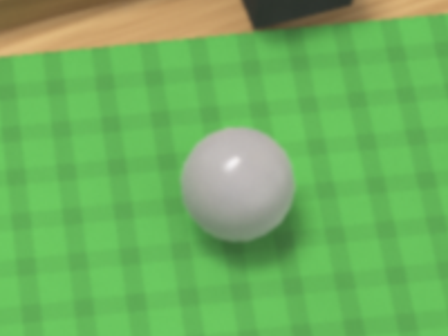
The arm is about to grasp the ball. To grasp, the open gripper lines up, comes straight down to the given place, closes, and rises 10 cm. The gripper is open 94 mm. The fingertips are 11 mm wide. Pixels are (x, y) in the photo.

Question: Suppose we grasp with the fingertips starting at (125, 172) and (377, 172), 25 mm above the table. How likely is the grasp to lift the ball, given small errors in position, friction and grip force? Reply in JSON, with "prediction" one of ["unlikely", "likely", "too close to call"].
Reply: {"prediction": "likely"}
